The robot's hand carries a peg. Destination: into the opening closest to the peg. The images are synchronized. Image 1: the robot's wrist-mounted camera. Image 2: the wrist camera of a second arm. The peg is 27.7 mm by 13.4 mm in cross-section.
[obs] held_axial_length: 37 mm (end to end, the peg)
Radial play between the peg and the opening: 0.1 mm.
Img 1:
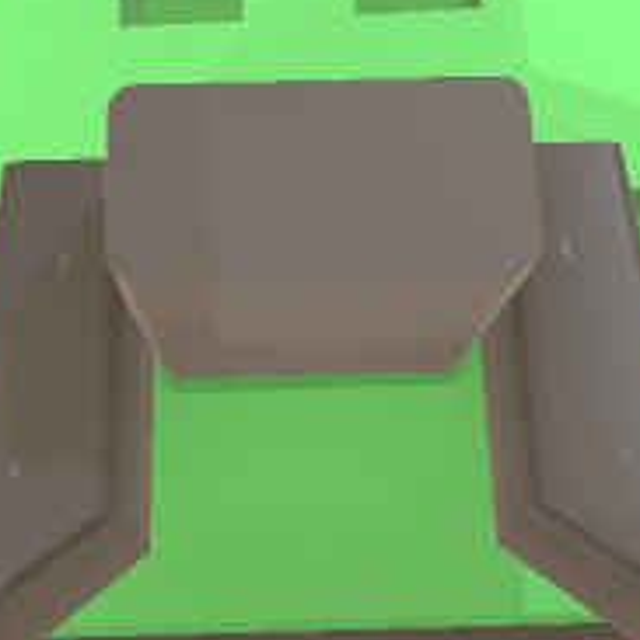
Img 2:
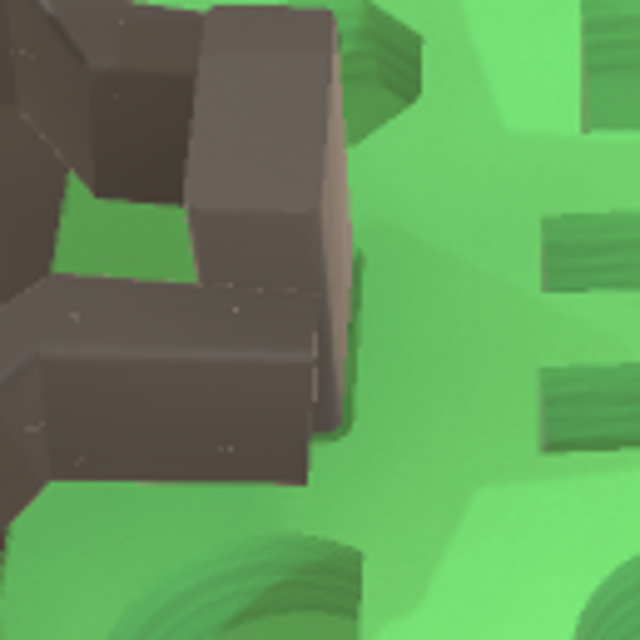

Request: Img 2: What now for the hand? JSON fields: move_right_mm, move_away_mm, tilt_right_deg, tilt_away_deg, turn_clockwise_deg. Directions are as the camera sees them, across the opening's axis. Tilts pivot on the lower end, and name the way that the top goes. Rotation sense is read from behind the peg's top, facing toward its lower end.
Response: {"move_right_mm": 0.0, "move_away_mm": 0.0, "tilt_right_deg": -5, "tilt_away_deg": 5, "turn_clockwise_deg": 0}
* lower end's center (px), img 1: (310, 302)
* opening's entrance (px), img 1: (311, 304)
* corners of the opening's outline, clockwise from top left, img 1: (161, 239), (456, 226), (466, 372), (163, 383)
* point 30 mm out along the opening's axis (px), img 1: (298, 255)
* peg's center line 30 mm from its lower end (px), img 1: (318, 207)
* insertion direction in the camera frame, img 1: [0.06, 0.20, 0.98]
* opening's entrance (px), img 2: (290, 341)
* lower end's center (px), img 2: (288, 332)
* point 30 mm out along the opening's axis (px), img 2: (240, 151)
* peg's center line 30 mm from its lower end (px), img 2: (267, 152)
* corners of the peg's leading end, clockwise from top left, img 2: (238, 236), (354, 240), (340, 434), (218, 431)
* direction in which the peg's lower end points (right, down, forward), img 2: [-0.07, 0.54, 0.84]
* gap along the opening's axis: 1.5 mm
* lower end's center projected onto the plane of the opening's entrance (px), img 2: (290, 341)
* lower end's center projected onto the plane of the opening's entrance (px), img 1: (310, 304)
